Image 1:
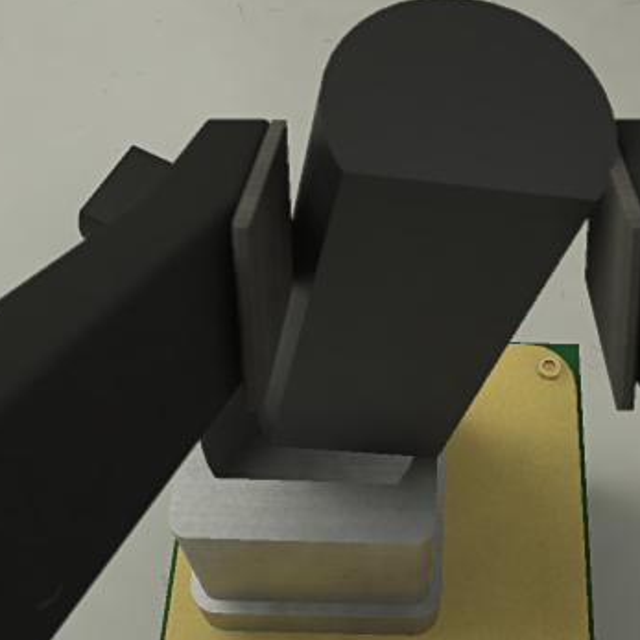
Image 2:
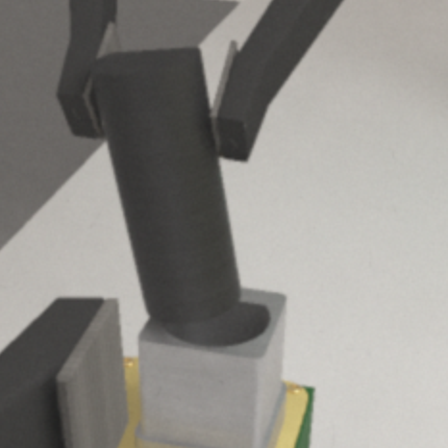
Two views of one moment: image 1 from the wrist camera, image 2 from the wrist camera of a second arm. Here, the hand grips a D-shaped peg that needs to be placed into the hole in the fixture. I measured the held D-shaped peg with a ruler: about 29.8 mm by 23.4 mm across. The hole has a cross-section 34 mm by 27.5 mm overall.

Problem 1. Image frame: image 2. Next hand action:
Swing the D-shaped peg's tail end 10 deg right and 3 deg towards the camera, pivoting on its tip. Shift the D-shaped peg 7 mm right. Then slide it straight in.
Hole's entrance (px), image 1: (311, 412)
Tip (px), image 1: (356, 396)
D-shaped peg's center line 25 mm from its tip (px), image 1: (385, 324)
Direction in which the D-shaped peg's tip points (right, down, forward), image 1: [-0.21, 0.56, 0.80]
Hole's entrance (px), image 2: (215, 315)
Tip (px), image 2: (193, 298)
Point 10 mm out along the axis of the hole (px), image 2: (216, 288)
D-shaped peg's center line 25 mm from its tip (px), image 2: (178, 224)
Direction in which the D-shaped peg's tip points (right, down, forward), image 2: [0.10, 0.86, 0.49]
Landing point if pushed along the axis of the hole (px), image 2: (193, 313)
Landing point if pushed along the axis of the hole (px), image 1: (357, 410)
